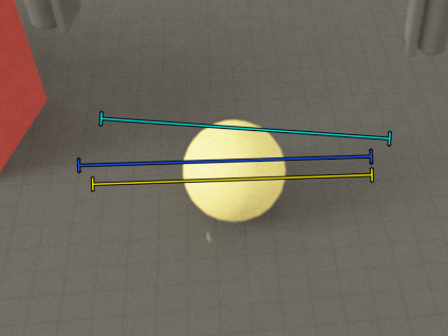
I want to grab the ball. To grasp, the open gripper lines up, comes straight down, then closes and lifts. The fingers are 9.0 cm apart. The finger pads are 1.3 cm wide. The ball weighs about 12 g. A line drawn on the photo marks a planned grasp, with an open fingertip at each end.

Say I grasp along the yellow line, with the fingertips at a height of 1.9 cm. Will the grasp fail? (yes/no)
no
